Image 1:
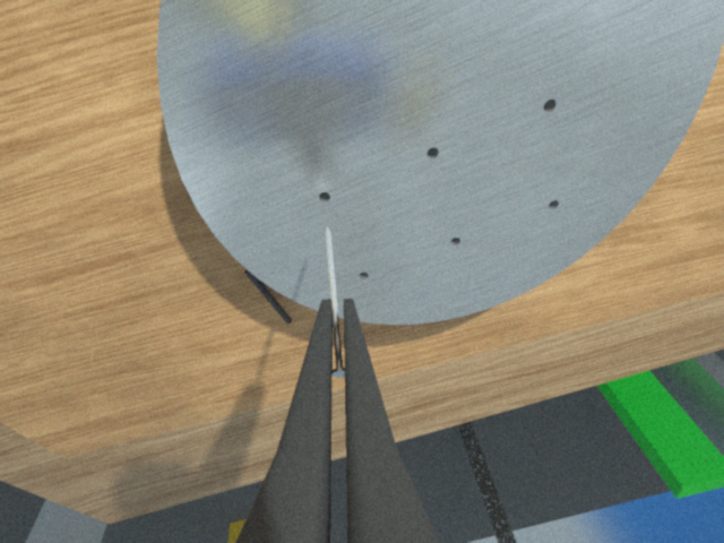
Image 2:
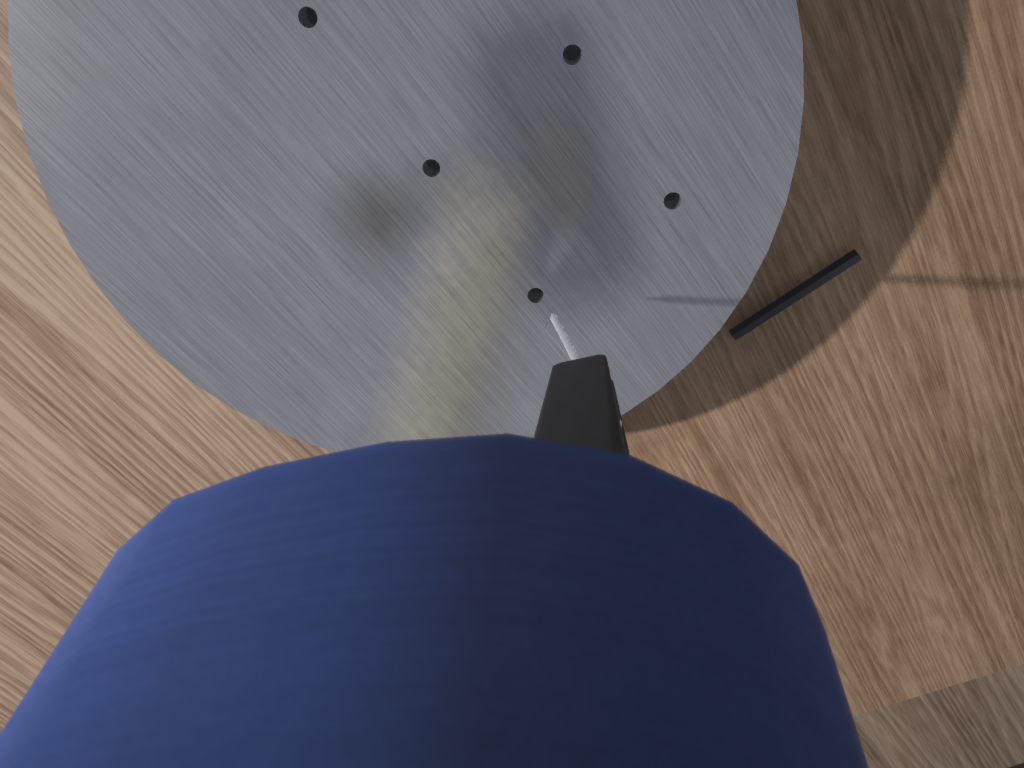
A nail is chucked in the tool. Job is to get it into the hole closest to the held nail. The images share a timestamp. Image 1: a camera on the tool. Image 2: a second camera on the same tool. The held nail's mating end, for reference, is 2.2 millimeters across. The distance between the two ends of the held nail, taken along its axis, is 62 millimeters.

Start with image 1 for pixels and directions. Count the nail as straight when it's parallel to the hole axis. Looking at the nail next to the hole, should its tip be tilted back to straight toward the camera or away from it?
Its tip should be tilted back away from the camera.

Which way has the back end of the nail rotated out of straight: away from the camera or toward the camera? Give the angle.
Away from the camera, 11.3°

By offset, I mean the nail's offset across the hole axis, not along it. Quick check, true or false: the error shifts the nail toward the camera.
False

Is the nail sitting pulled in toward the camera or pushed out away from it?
Pushed out away from the camera, 4.9 mm.

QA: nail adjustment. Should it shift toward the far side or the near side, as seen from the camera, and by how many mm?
Near side, 4.9 mm
